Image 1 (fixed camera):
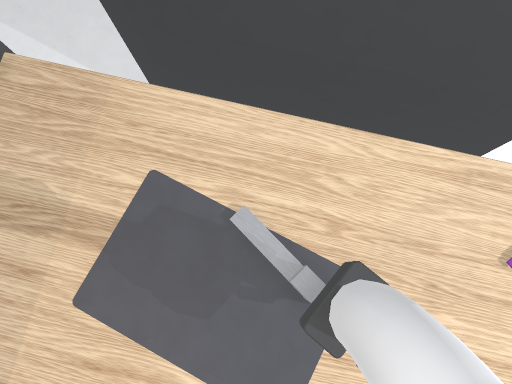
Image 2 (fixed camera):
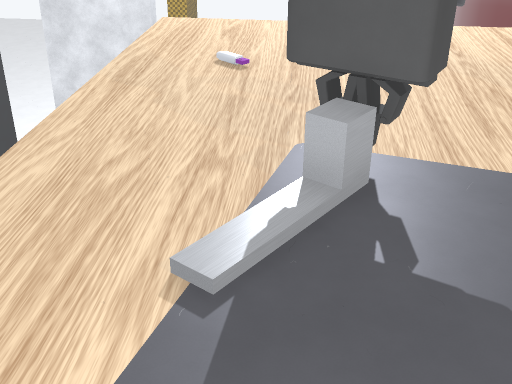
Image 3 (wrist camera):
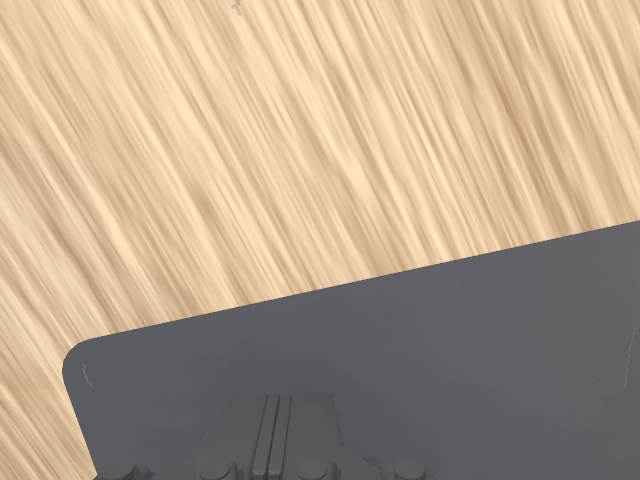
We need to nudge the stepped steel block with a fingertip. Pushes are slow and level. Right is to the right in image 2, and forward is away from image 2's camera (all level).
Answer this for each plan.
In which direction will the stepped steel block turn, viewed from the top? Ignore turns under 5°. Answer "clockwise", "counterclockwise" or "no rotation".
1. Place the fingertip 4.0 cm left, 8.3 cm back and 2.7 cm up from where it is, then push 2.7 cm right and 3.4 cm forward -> counterclockwise
